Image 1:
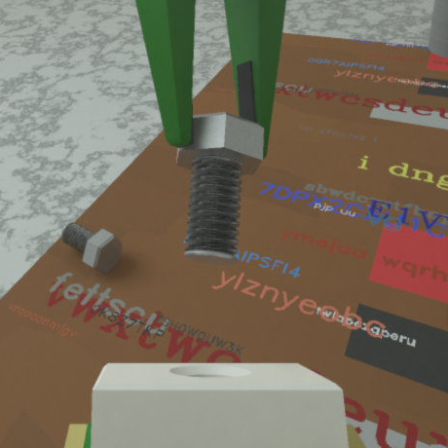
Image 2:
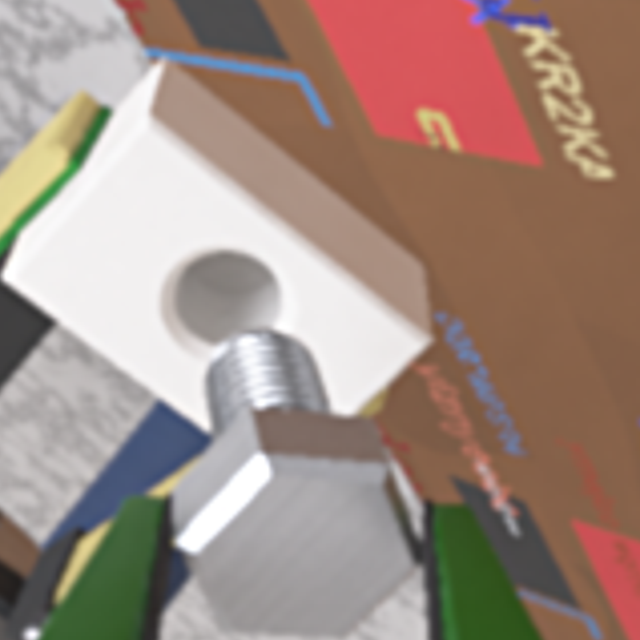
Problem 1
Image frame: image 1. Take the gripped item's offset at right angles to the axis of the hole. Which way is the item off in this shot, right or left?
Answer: It's off to the right.
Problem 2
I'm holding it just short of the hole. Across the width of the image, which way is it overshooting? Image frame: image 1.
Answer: To the right.
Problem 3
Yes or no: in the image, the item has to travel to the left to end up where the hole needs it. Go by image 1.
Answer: Yes
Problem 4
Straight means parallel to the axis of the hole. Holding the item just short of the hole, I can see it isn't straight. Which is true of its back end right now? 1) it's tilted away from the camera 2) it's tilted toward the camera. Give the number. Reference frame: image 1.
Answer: 1
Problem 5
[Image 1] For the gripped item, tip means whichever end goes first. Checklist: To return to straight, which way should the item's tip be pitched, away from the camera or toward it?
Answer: The tip should be pitched 7° away from the camera.
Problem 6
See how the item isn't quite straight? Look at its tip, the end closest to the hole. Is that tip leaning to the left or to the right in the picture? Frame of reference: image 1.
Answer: Left
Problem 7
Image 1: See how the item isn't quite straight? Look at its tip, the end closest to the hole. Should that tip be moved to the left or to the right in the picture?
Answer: Right
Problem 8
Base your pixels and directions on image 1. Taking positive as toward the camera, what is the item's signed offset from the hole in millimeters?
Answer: -7.1 mm
